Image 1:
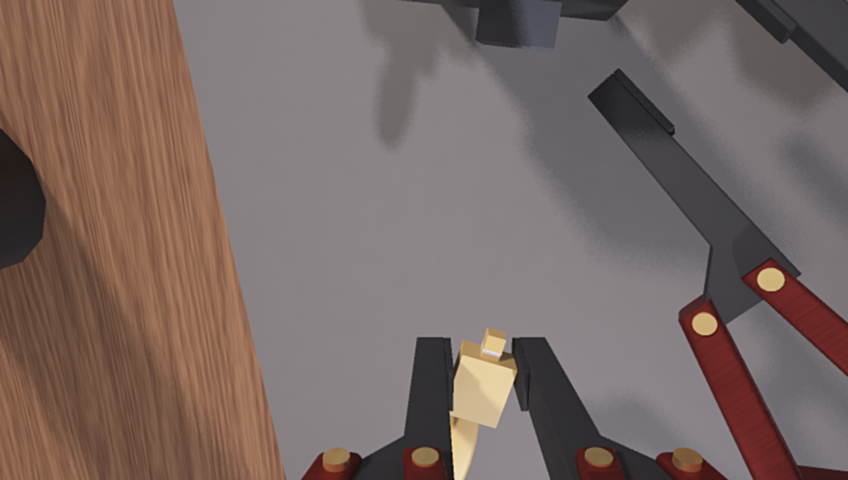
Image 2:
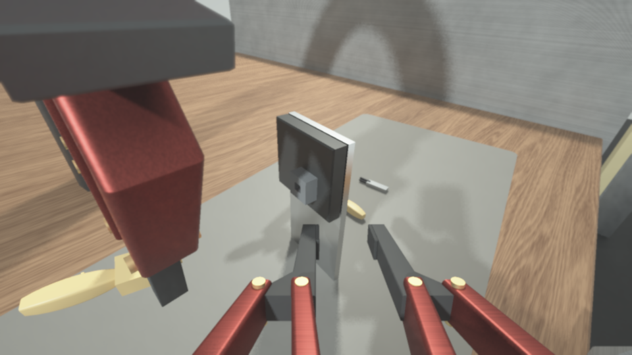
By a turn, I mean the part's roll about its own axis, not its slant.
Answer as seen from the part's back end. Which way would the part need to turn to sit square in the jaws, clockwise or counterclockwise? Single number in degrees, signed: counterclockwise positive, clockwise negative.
-5
